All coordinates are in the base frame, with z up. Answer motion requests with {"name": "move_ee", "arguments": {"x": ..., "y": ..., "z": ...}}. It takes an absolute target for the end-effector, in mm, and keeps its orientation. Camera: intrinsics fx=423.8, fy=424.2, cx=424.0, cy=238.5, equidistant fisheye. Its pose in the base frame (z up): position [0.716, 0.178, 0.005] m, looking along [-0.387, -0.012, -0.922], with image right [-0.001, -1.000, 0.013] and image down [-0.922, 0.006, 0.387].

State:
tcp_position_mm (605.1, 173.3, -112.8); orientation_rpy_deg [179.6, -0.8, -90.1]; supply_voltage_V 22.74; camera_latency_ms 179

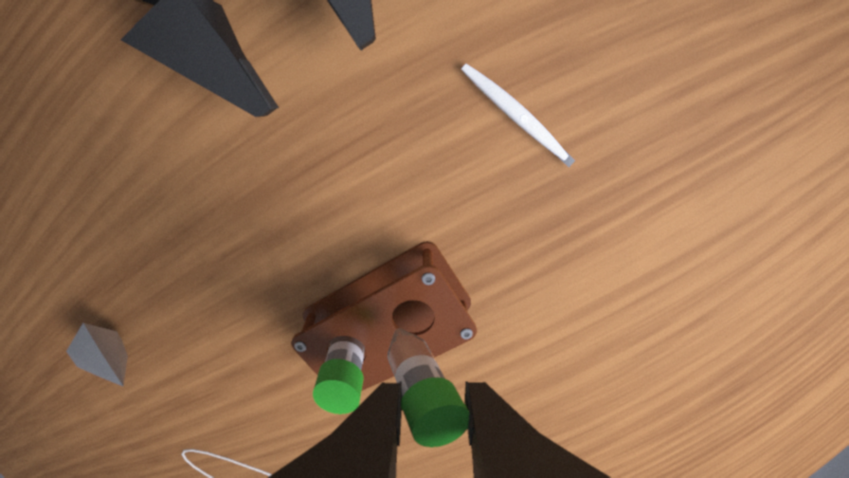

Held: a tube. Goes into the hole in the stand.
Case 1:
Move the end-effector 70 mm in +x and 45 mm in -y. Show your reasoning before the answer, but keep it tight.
Now at (605.1, 173.3, -112.8)
Move by (70.0, -45.0, 0.0)
x: 605.1 + 70.0 = 675.1
y: 173.3 - 45.0 = 128.3
z: -112.8 + 0.0 = -112.8
Answer: {"name": "move_ee", "arguments": {"x": 675.1, "y": 128.3, "z": -112.8}}
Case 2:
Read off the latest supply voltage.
22.74 V
